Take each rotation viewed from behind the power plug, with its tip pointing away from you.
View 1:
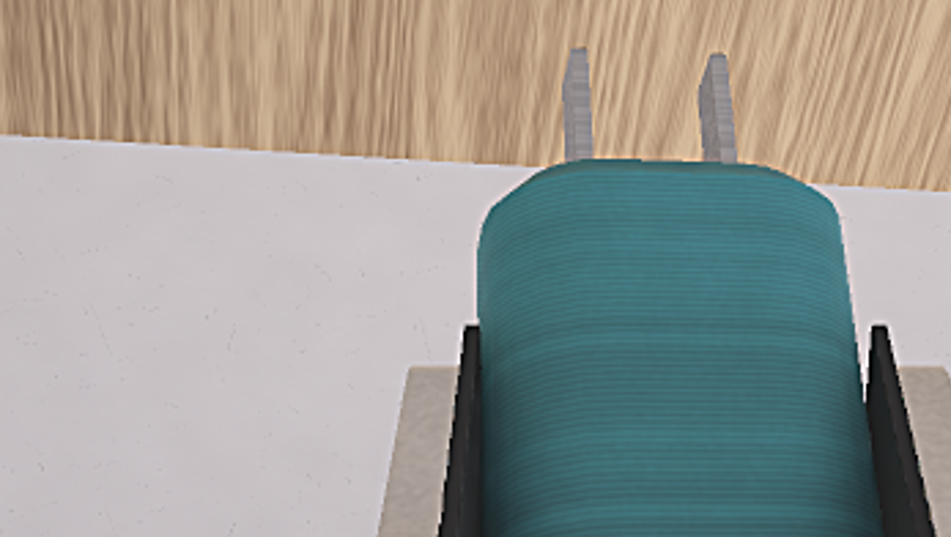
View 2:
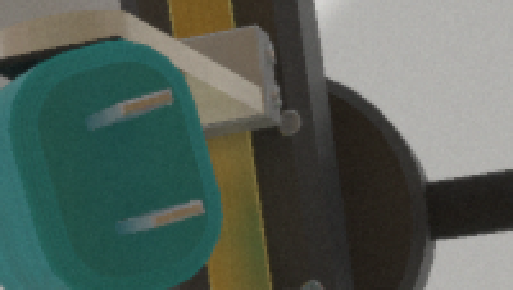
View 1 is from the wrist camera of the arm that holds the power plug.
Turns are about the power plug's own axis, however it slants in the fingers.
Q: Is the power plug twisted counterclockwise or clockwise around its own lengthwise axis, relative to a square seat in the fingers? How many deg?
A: 8.8° clockwise
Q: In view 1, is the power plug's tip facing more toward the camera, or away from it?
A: away
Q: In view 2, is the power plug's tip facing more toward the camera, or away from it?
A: toward
